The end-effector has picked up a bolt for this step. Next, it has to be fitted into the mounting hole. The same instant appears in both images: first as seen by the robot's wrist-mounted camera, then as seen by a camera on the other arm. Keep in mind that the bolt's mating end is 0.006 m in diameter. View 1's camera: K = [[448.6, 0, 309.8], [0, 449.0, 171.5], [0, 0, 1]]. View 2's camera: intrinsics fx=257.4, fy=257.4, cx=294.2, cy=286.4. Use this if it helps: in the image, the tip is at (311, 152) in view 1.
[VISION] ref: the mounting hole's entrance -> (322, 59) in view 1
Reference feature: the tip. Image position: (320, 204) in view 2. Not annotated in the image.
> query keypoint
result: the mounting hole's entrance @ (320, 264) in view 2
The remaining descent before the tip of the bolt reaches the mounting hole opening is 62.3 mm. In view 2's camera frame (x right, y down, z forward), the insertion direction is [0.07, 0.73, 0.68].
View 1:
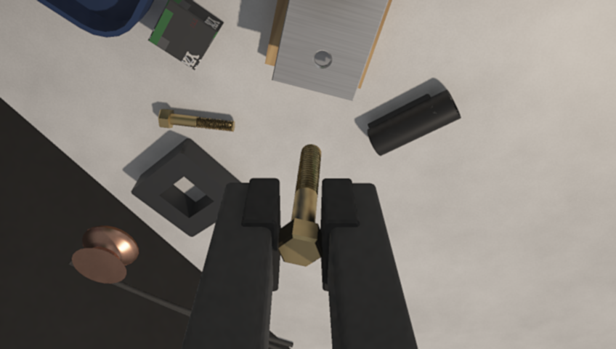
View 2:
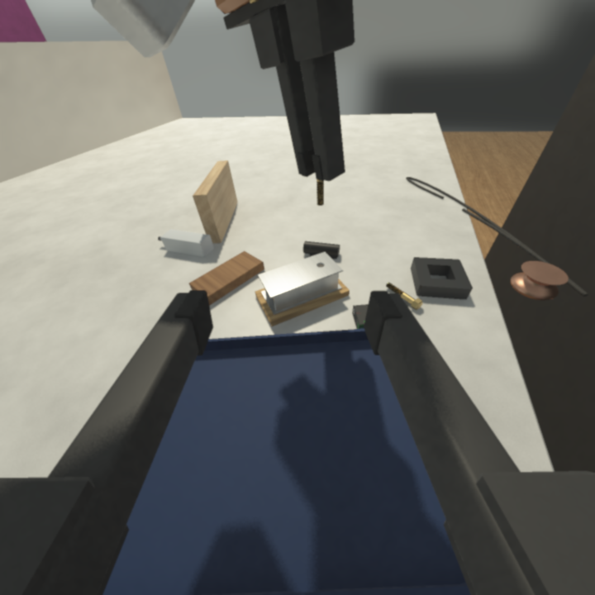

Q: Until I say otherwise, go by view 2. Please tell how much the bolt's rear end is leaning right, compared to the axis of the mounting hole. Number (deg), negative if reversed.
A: -0.2
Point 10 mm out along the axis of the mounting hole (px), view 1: (320, 70)
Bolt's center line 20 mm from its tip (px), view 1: (305, 198)
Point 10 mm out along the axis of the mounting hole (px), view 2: (320, 256)
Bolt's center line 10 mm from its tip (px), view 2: (320, 192)
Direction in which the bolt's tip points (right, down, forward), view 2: [0.07, 0.73, 0.68]
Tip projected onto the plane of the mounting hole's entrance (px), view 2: (320, 264)
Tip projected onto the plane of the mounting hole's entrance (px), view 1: (322, 59)
